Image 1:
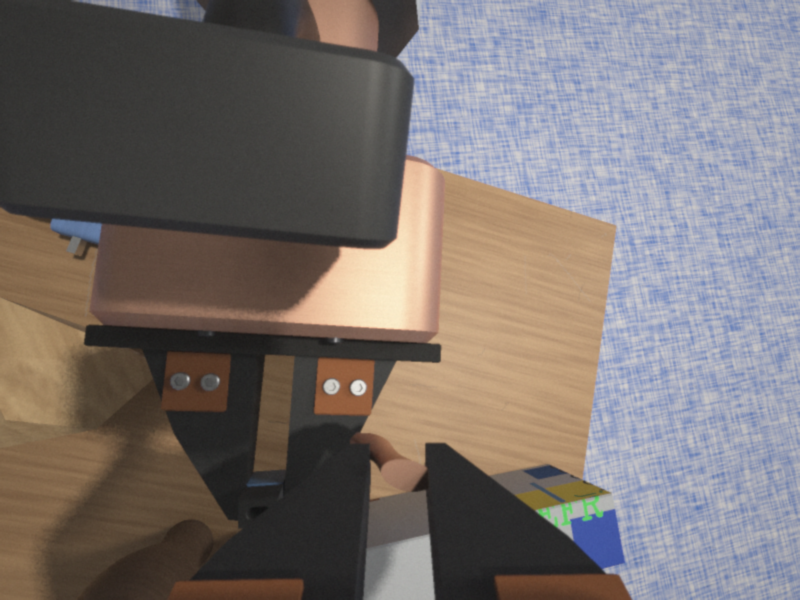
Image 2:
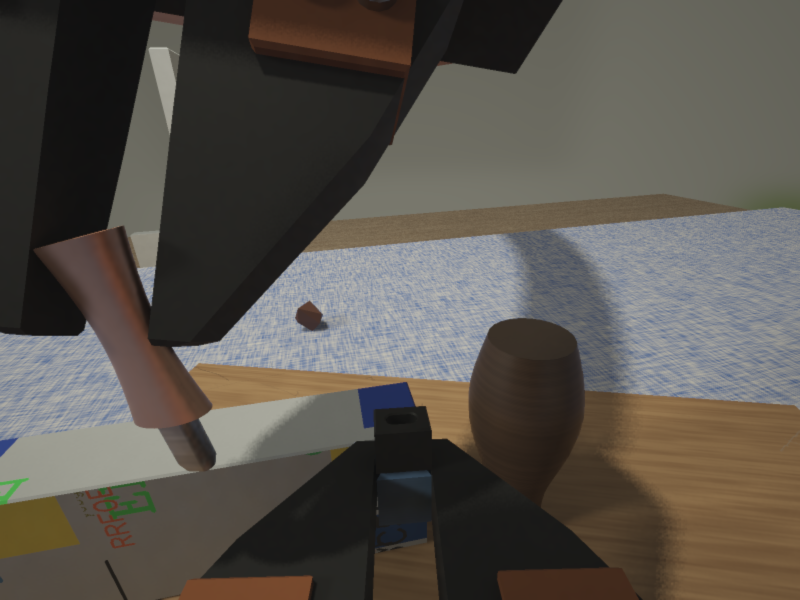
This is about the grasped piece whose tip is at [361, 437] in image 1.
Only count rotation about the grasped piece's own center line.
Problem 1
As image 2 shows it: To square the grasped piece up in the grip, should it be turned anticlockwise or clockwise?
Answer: anticlockwise
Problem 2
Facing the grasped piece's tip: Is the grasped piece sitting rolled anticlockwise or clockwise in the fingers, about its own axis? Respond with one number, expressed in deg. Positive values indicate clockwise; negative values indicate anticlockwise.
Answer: -20.3
